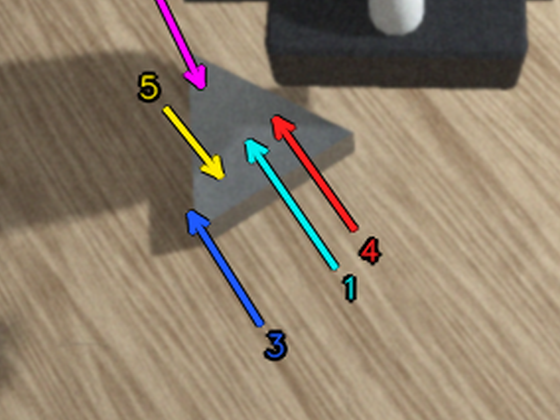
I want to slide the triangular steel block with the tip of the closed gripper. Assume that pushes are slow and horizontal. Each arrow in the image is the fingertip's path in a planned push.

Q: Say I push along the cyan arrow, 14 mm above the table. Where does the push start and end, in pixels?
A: From (334, 266) to (249, 142)

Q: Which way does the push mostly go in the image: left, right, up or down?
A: up

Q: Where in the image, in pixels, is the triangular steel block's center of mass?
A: (248, 144)

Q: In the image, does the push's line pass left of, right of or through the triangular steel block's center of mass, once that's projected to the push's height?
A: Through it

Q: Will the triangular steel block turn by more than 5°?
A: No
